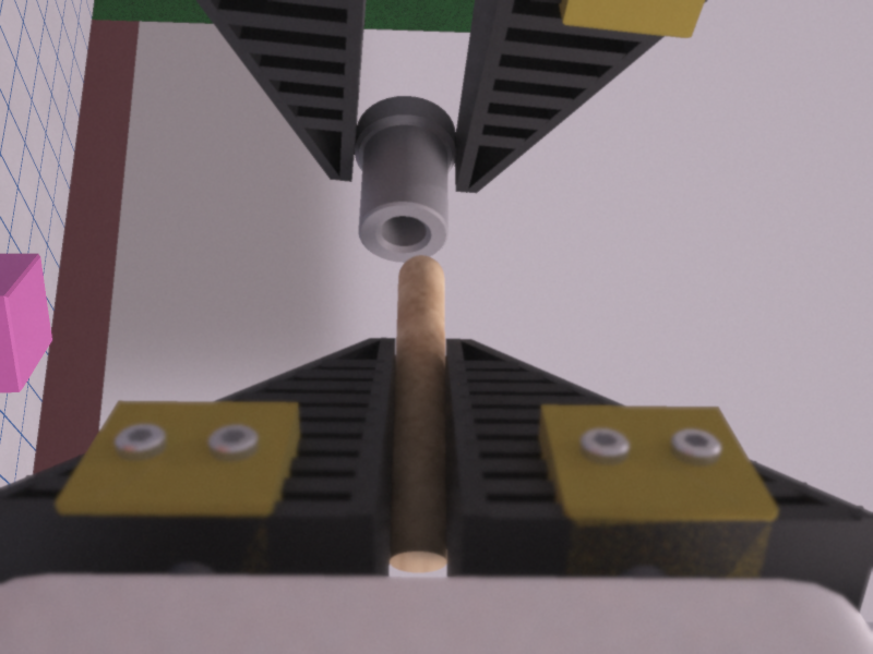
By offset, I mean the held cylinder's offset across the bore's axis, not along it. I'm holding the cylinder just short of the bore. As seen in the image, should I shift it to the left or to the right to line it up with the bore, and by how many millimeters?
To the left, 2.9 mm
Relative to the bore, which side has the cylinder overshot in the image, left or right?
Right
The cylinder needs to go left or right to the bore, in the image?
Left
